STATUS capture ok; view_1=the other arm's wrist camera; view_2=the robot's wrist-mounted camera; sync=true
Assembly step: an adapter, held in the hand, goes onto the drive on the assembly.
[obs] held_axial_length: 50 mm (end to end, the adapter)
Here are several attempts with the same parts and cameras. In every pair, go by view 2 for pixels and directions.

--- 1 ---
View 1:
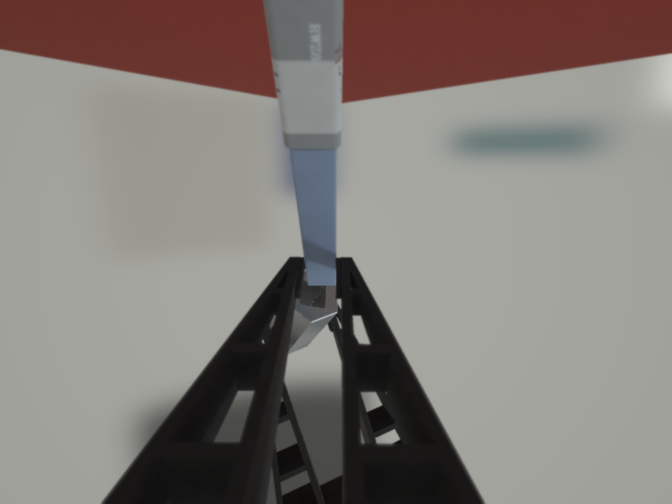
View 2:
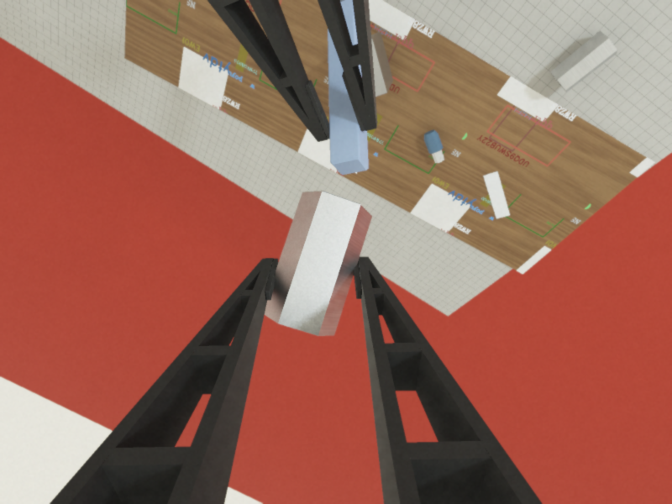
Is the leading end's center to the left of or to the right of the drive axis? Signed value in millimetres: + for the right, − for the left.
-5

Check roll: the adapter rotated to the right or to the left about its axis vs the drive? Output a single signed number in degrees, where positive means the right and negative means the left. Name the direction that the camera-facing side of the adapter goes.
-1

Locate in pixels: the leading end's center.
(337, 203)

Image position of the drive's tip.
(349, 167)

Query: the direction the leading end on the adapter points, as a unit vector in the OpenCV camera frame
[0.31, -0.95, 0.08]

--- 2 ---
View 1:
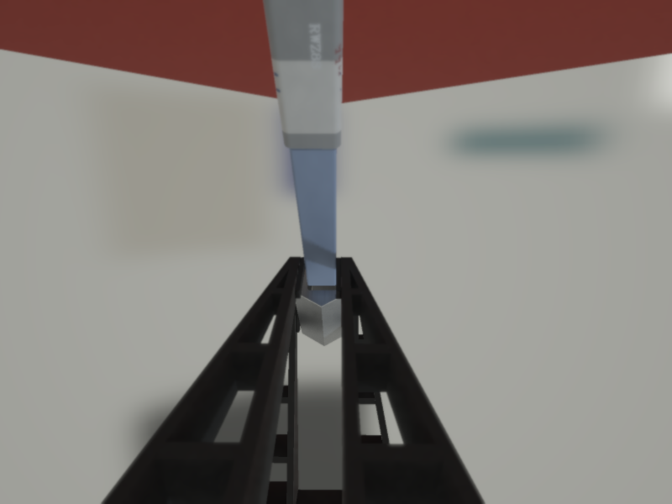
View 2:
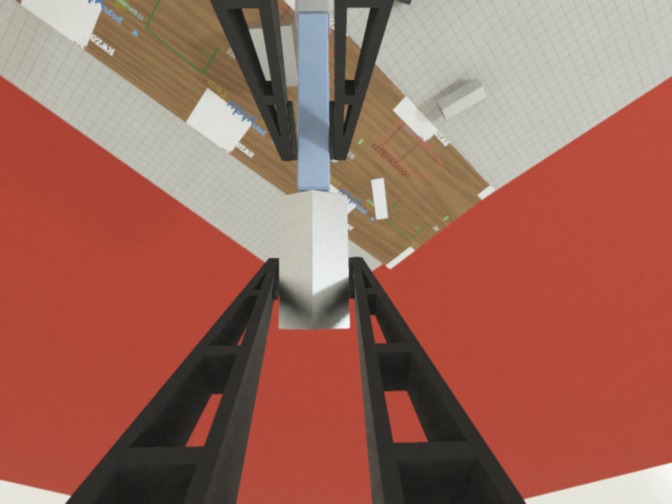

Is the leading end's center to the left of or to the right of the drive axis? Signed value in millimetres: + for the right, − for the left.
0

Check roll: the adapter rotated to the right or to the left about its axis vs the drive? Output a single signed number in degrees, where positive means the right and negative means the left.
0

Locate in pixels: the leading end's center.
(314, 200)

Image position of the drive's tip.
(314, 193)

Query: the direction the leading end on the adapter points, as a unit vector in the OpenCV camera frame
[-0.01, -0.99, 0.14]

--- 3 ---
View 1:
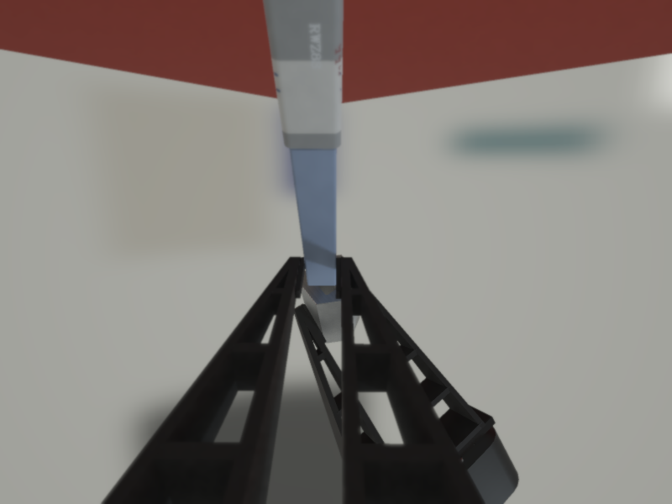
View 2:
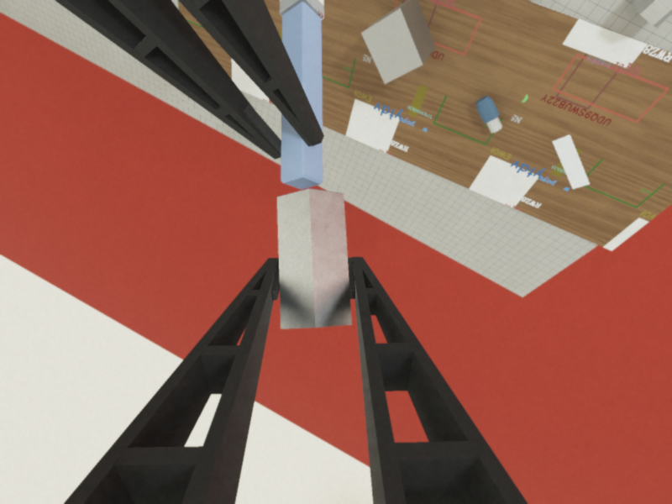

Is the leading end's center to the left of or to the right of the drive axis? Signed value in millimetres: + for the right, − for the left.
+4

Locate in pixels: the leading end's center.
(311, 200)

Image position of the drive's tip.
(302, 183)

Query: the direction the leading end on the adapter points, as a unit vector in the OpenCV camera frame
[-0.06, -0.98, 0.18]

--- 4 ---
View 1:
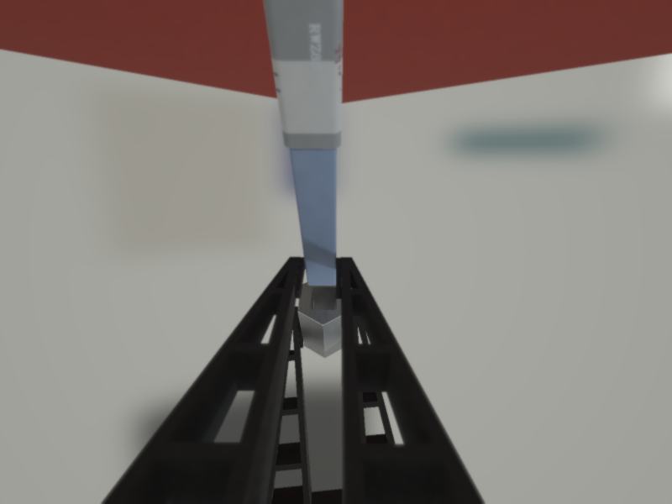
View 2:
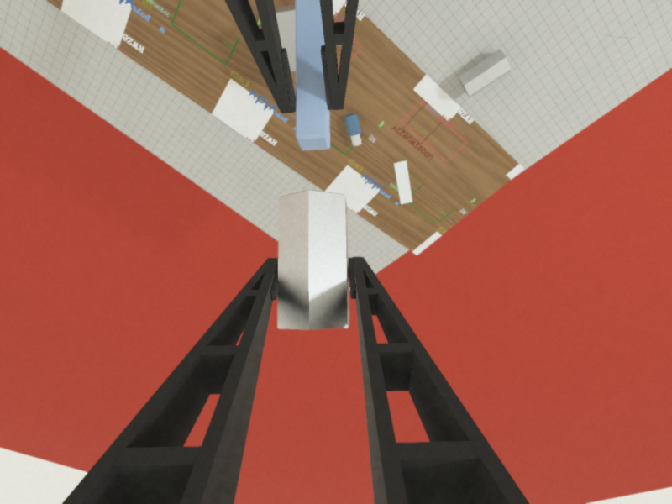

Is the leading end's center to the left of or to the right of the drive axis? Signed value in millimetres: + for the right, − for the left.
0

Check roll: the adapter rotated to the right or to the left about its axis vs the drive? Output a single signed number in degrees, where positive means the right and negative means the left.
0

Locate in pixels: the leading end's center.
(314, 200)

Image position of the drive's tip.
(313, 144)

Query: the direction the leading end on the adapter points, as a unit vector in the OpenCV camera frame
[-0.01, -0.99, 0.14]

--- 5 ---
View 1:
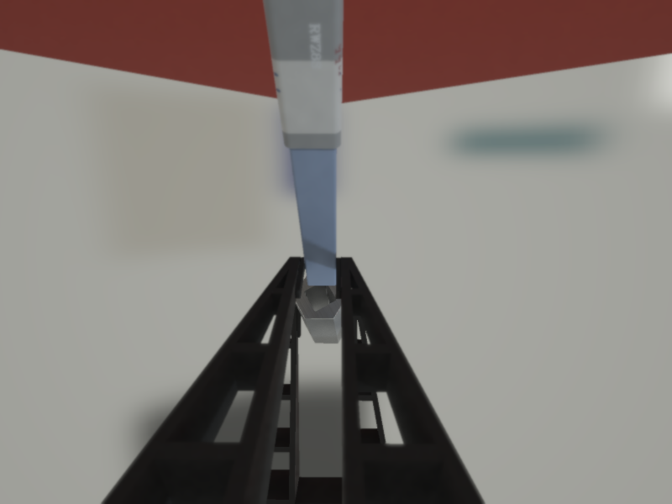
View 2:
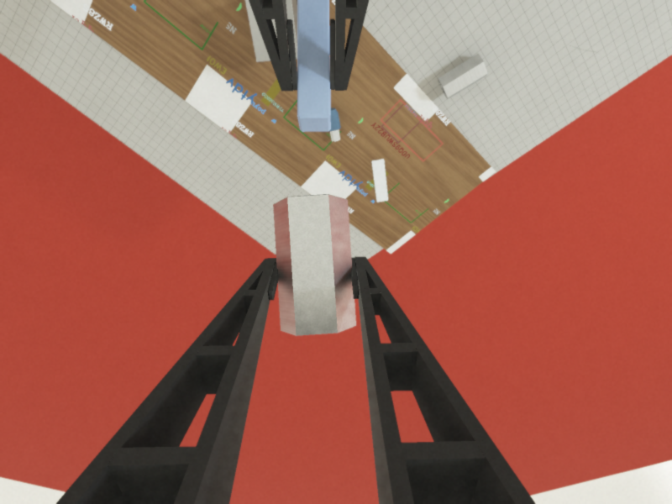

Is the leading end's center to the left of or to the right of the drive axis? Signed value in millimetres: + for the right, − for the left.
-2

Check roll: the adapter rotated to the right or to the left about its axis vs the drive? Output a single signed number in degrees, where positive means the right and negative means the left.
+29

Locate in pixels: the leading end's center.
(310, 201)

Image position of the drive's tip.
(314, 125)

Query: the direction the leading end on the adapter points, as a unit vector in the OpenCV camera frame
[-0.07, -1.00, 0.04]

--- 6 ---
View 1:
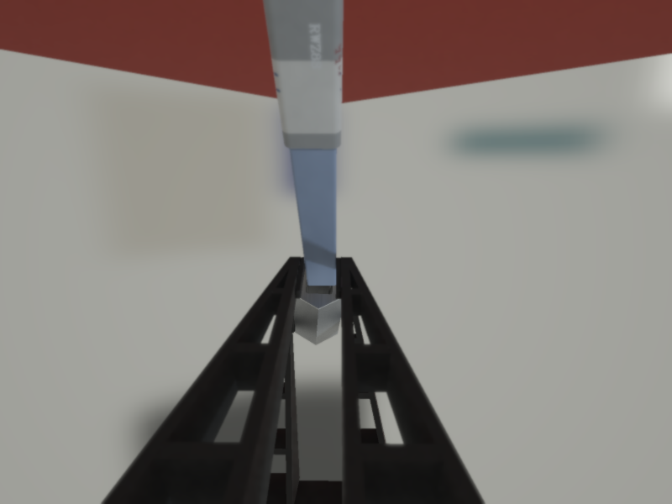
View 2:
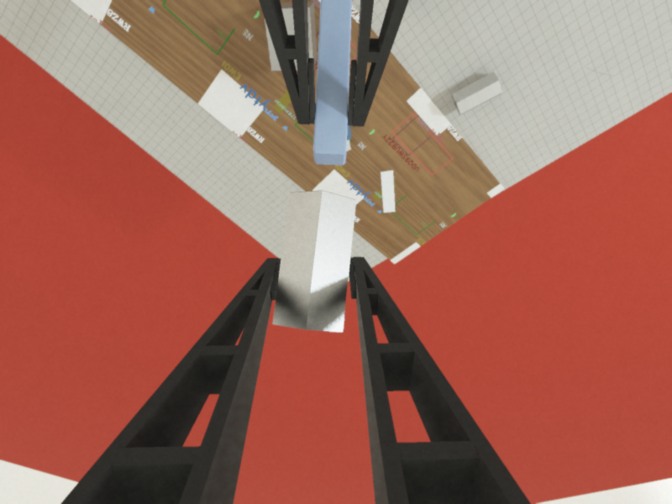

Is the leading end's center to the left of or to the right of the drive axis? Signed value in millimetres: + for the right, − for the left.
-2

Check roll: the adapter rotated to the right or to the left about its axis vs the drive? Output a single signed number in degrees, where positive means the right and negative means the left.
0

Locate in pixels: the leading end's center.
(323, 201)

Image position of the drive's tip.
(329, 159)

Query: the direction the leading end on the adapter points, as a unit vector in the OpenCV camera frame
[0.11, -0.98, 0.14]
